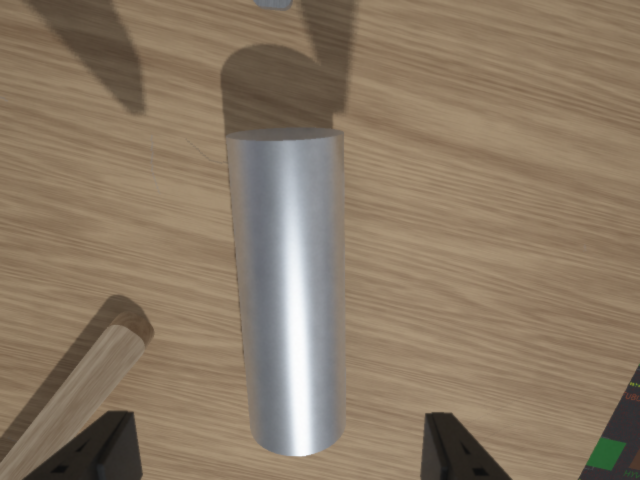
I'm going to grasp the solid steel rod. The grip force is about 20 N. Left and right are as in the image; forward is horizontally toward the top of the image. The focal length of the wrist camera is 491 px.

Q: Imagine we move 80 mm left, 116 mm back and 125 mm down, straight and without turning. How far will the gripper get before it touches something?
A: About 93 mm
